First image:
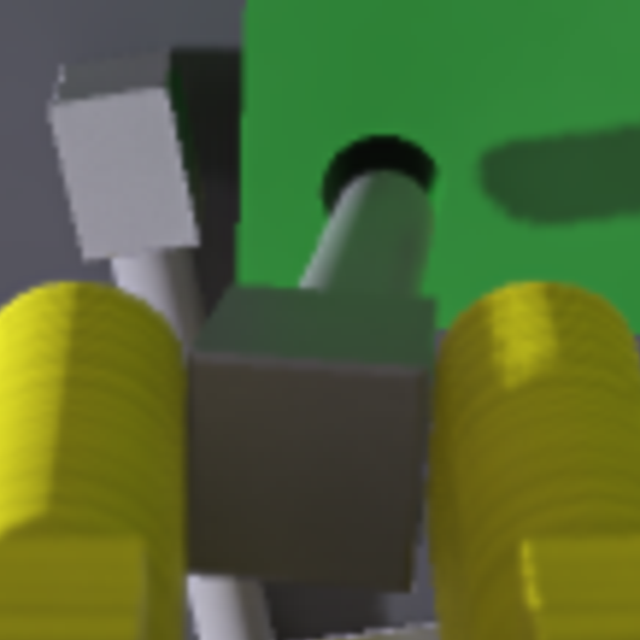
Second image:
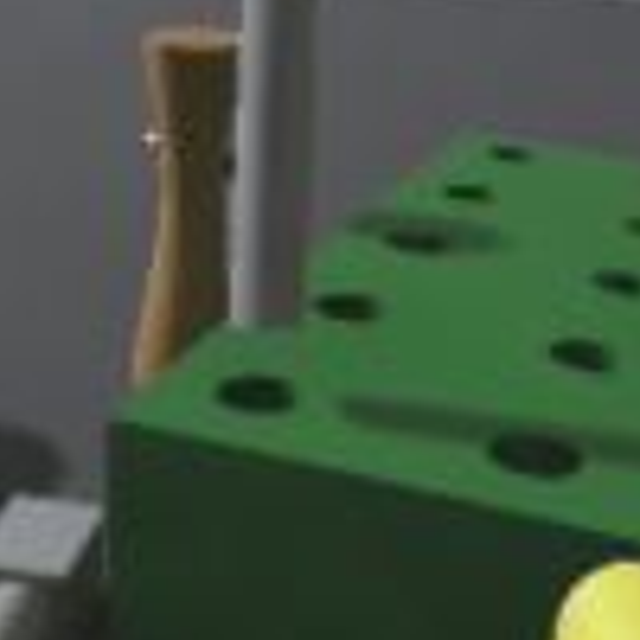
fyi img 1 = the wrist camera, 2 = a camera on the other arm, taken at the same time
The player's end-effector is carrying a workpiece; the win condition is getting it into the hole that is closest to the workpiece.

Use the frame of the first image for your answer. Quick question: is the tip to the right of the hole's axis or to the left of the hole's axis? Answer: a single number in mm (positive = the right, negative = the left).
0.1

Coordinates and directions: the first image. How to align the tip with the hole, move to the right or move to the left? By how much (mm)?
0.1 mm left

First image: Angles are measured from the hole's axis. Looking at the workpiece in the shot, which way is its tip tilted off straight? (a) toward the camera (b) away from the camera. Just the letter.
b

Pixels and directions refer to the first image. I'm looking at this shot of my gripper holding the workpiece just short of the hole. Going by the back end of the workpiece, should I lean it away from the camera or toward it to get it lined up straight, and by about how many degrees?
Away from the camera, 14.6°

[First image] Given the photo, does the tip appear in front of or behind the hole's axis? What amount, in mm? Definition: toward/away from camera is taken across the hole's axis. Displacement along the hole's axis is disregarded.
0.9 mm in front

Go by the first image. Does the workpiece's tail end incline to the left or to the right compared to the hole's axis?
Left

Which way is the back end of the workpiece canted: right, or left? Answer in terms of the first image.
It's canted left.

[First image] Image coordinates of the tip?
[385, 220]

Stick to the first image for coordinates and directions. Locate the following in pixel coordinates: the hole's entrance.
[382, 191]

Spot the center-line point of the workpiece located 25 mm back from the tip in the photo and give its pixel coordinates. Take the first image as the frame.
[368, 271]

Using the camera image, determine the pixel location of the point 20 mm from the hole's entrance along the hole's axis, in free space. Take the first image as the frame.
[388, 277]

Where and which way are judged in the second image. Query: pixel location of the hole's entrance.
[260, 394]

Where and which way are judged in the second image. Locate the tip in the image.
[267, 325]

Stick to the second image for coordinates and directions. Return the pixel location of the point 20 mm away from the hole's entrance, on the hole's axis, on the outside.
[268, 247]

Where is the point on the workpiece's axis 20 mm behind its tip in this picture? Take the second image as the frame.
[274, 168]

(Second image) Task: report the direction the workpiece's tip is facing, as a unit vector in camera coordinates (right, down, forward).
[-0.04, 0.96, 0.28]

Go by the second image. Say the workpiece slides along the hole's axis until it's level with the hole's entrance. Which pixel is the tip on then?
[263, 391]

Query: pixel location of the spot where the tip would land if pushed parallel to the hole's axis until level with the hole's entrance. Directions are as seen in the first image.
[382, 182]

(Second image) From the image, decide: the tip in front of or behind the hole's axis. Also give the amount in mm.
0.9 mm behind

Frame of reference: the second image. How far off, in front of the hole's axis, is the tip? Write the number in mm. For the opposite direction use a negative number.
-0.9
